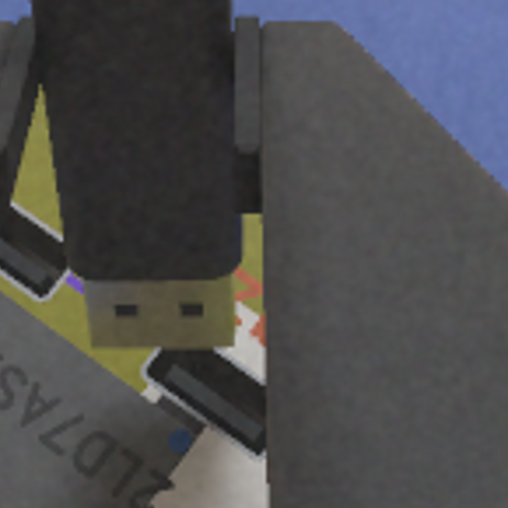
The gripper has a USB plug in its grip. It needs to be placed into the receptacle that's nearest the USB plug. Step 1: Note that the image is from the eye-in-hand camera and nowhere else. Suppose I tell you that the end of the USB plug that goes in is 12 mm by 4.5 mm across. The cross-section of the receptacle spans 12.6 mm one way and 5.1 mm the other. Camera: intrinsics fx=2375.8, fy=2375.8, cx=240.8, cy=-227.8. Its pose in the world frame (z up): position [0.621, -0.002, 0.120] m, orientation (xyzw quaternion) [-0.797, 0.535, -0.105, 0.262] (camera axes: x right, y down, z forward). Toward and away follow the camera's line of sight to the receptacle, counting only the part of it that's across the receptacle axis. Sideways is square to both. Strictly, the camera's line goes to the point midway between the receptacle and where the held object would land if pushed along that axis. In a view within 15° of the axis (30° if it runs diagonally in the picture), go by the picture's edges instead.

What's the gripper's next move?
Tilt the USB plug's tail end 10° left and 12° towards the camera, pivoting on its tip. Roll it 38° clockwise, as seen from its tail end. Shift the USB plug 2 mm right and 5 mm towards the camera. Then guide it straight in.

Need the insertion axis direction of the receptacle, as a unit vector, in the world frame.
[0.00, 0.00, -1.00]

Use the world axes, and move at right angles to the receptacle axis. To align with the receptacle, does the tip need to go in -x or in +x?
-x

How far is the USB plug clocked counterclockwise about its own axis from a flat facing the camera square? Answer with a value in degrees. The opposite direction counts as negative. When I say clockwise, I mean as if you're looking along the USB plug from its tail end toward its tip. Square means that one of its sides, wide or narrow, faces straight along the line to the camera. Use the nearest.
-6

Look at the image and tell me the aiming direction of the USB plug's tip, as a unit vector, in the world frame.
[-0.27, -0.04, -0.96]

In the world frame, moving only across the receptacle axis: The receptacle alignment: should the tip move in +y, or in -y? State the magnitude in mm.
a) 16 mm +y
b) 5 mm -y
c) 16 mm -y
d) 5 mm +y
b
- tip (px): (163,327)
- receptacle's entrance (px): (219,390)
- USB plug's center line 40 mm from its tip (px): (133,7)
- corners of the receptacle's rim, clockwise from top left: (179,325), (296,408), (260,457), (143,372)
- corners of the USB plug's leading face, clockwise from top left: (93,305), (236,303), (235,349), (90,351)
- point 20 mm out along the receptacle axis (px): (187,310)
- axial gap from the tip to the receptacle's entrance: 7 mm
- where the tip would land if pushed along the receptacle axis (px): (174,352)
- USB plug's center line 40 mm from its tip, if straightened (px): (82,134)
